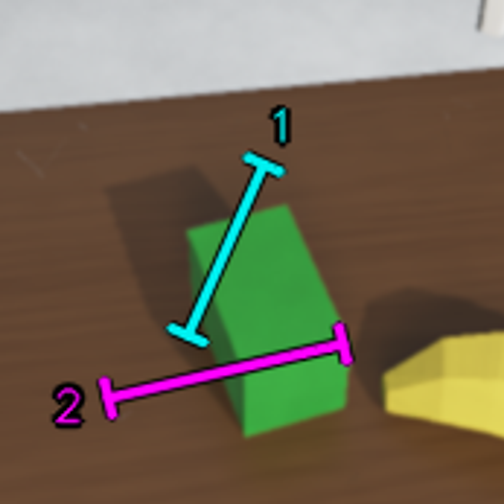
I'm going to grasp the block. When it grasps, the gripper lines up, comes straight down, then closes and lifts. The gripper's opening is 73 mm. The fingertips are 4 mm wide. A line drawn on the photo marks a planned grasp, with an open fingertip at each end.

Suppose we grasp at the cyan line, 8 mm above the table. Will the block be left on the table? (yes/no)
yes
